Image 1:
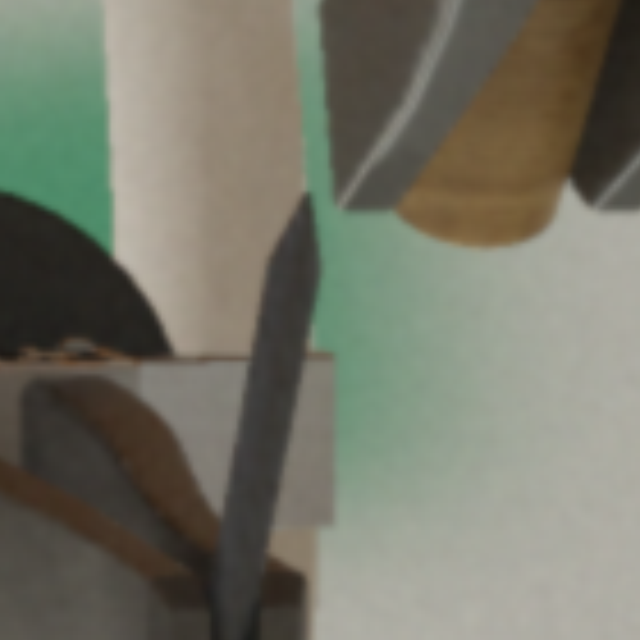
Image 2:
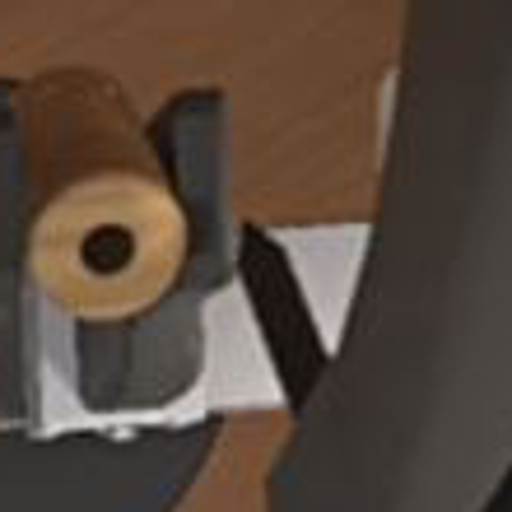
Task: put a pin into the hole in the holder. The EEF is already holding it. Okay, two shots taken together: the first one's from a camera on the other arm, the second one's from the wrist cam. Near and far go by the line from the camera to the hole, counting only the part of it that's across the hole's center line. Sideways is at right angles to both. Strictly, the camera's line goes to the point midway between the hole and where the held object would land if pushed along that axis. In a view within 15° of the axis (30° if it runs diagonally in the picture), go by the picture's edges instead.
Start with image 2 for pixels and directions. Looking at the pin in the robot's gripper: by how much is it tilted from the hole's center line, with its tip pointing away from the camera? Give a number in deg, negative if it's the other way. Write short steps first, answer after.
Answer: If it were straight, the pin would be seen about 24° from end-on
It's seen about 33° from end-on
Its rear end leans 33 - 24 = 9° further from the camera, so its tip points nearer to the camera
Answer: -9
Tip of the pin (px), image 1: (307, 194)
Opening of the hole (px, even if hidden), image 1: (466, 194)
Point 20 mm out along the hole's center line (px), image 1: (406, 424)
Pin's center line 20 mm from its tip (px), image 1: (260, 451)
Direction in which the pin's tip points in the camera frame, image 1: [0.02, -0.82, -0.57]
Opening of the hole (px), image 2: (108, 249)
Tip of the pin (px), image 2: (246, 222)
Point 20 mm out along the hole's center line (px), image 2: (151, 369)
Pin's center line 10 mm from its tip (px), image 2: (276, 299)
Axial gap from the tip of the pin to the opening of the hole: 1.5 mm
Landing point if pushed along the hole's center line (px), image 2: (242, 214)
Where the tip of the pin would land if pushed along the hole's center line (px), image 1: (311, 175)
